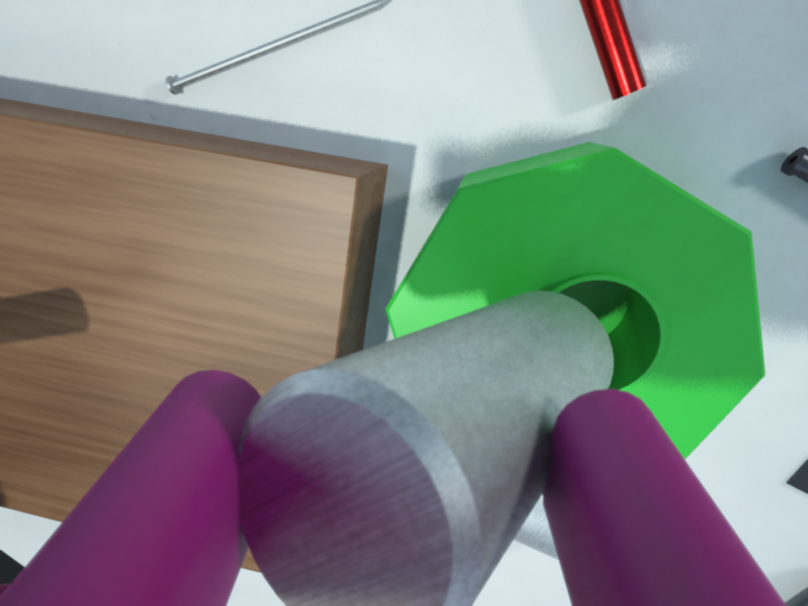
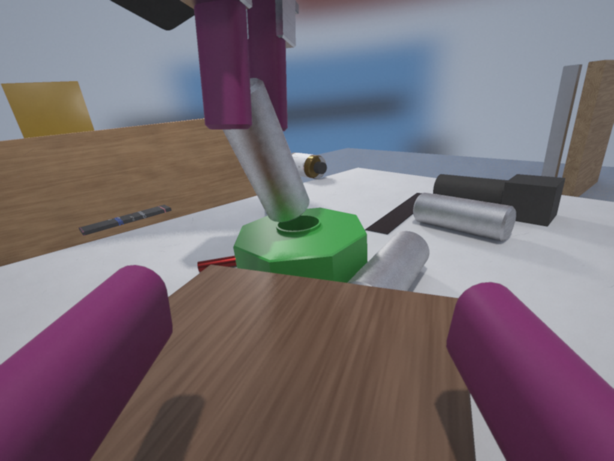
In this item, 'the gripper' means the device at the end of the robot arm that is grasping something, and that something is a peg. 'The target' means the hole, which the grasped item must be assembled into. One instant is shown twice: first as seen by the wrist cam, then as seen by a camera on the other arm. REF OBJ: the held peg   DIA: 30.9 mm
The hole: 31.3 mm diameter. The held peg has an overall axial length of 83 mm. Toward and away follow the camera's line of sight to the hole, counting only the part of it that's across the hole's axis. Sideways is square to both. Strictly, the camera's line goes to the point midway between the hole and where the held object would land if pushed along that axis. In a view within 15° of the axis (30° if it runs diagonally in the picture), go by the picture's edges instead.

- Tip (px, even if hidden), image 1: [544, 356]
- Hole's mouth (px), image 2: [298, 222]
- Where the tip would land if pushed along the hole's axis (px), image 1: [539, 331]
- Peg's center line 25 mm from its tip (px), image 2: [275, 179]
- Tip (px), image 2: [289, 209]
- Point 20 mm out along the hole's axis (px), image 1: [610, 372]
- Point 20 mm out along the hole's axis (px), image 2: [295, 197]

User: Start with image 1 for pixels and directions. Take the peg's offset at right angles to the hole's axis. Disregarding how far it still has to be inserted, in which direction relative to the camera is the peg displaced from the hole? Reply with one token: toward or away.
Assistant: toward

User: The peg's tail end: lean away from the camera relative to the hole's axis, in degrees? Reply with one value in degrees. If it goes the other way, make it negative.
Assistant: -16

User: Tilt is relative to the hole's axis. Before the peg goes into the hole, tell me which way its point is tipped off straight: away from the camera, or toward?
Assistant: Away
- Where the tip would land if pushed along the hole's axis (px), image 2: [291, 230]
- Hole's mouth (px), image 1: [595, 339]

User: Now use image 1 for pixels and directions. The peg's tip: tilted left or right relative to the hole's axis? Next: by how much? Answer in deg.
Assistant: Right, 15 deg

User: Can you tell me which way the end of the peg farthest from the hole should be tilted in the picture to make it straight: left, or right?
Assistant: Right

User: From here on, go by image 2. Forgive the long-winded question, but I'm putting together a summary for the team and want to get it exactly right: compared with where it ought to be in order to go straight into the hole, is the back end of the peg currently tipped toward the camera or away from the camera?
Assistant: Toward

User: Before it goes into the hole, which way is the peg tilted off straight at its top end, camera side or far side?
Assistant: Camera side
